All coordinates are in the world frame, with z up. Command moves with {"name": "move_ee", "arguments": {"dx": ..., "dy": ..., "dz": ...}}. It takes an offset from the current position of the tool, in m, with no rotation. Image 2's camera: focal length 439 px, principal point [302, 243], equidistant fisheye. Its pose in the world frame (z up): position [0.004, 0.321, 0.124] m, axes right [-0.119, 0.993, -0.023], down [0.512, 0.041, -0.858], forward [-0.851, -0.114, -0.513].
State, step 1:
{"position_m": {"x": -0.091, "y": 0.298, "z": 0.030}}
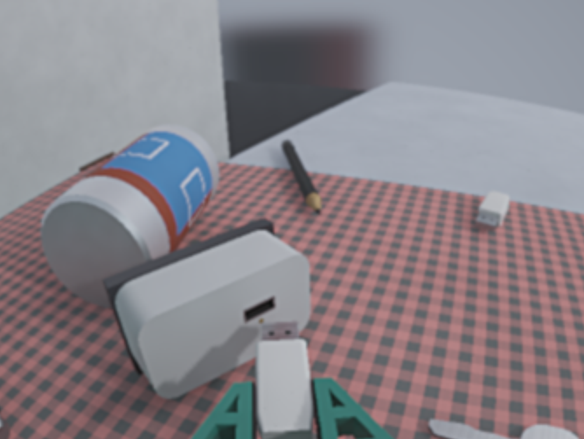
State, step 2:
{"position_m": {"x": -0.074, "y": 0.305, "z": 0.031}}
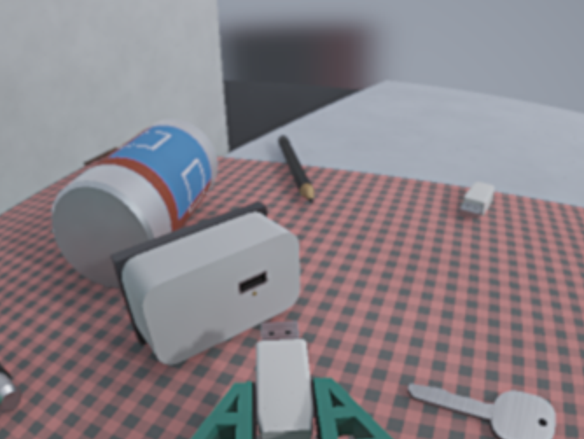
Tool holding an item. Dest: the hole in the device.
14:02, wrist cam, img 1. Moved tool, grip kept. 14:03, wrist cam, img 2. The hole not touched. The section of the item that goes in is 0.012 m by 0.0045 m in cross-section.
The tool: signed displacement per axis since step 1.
{"x": 0.017, "y": 0.007, "z": 0.001}
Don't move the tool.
{"name": "move_ee", "arguments": {"dx": 0.000, "dy": 0.000, "dz": 0.000}}
